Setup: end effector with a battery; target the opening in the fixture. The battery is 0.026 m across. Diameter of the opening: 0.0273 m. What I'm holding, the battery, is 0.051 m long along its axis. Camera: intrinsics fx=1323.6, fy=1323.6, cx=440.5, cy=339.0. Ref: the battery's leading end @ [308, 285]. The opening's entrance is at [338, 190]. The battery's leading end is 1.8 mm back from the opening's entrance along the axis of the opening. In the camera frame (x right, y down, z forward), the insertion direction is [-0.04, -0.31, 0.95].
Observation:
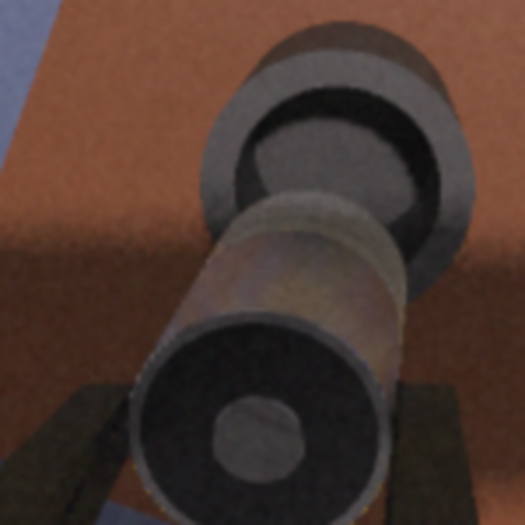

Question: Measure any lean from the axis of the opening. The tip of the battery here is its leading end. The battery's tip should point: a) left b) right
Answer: a

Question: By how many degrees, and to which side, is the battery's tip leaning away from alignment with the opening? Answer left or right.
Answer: 3 degrees, right

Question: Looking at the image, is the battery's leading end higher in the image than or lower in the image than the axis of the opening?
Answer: Lower

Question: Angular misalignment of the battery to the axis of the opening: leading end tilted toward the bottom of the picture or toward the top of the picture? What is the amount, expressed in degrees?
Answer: Up, 1°
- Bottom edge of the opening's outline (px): [340, 289]
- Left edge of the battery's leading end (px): [211, 285]
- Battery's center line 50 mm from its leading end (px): [259, 436]
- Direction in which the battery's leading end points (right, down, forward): [0.00, -0.33, 0.94]
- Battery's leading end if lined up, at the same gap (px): [337, 193]
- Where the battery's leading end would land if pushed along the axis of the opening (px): [309, 281]
